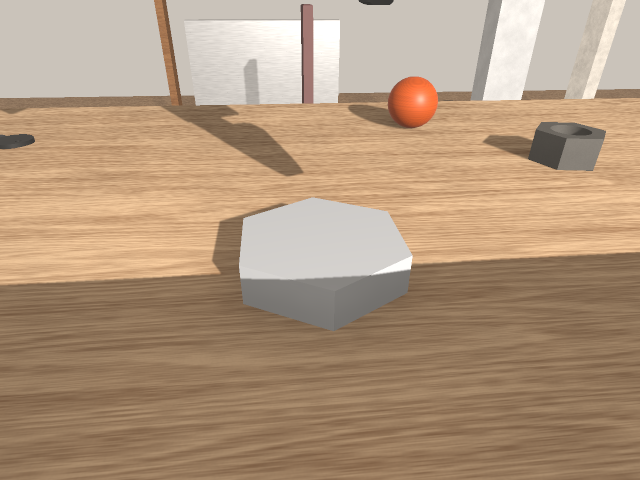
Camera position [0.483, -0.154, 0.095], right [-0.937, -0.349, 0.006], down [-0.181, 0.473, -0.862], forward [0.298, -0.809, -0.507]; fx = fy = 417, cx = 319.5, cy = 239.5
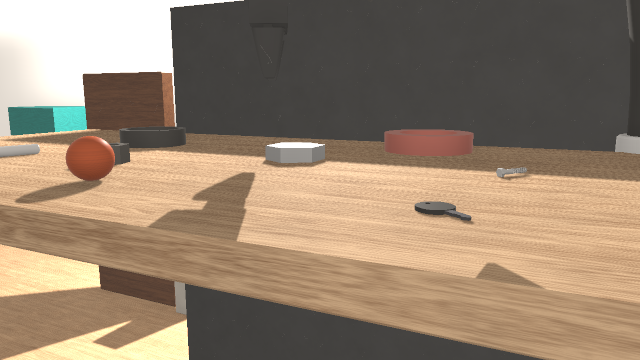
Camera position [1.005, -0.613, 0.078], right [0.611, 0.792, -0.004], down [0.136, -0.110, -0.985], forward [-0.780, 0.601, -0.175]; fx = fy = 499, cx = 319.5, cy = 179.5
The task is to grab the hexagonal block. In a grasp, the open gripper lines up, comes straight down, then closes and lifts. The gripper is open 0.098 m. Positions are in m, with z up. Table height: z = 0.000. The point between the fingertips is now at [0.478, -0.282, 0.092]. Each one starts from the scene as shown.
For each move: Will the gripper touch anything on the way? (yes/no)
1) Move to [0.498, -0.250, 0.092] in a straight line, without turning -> no
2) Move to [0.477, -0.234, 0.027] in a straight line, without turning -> no
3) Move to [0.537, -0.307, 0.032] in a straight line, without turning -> no
